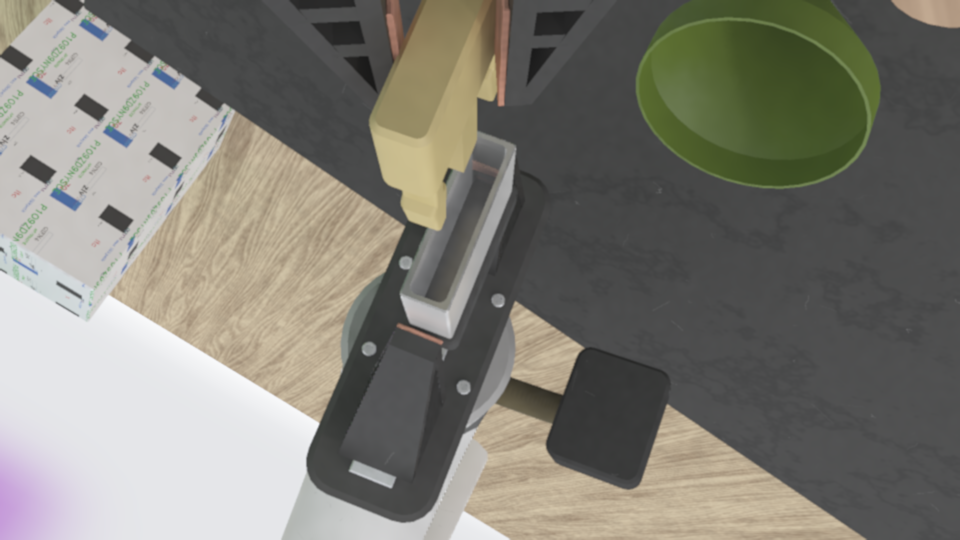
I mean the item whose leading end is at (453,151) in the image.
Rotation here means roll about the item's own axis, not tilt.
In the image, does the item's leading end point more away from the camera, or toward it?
Away
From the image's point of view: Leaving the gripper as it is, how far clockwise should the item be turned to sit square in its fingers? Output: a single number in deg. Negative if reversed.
-24
